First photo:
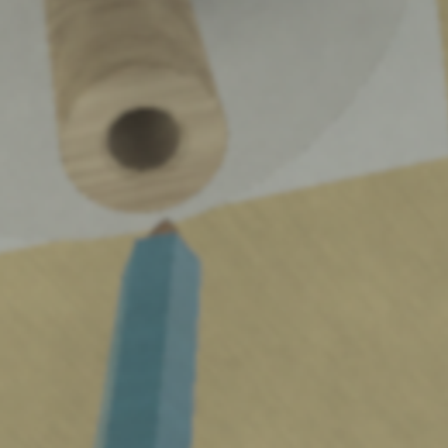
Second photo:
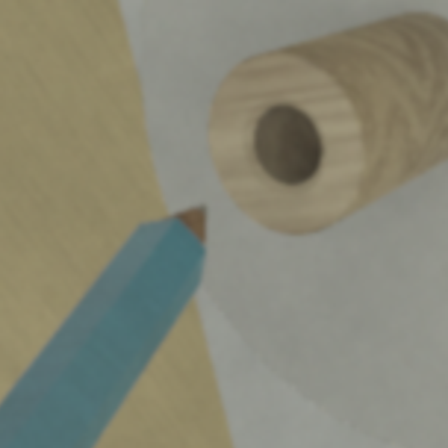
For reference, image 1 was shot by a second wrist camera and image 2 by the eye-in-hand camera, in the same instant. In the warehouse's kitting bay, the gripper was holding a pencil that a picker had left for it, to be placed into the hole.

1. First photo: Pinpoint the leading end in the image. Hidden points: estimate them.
(167, 220)
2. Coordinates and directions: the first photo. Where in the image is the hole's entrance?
(144, 143)
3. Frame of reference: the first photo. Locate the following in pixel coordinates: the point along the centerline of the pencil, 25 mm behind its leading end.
(157, 308)
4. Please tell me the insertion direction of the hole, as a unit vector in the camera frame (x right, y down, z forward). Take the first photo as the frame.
[-0.15, -0.43, 0.89]
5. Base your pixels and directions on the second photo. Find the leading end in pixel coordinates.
(203, 207)
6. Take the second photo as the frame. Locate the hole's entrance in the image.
(284, 147)
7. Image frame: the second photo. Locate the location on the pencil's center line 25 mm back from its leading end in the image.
(141, 294)
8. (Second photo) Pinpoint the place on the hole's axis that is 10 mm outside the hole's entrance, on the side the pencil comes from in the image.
(253, 159)
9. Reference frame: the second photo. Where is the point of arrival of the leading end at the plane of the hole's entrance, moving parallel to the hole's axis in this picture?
(284, 171)
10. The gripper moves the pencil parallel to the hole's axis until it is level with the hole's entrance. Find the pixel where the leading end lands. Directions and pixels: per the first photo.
(146, 122)
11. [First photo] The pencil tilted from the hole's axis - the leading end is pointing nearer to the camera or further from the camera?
Further
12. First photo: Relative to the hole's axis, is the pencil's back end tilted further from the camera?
No
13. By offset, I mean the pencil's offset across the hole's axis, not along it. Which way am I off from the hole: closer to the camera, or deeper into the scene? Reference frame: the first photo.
Closer to the camera.
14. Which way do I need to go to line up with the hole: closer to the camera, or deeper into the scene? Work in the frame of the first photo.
Deeper into the scene.
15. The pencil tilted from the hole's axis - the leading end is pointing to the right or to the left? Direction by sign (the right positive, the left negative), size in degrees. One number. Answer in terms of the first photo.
+7
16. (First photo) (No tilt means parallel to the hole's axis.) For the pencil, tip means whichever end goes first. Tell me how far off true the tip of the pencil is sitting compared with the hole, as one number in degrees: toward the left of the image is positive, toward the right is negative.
-7°
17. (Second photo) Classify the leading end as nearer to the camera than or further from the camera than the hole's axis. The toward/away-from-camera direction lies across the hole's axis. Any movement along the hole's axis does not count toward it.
Further
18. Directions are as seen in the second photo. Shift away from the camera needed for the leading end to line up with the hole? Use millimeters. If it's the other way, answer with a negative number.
-2
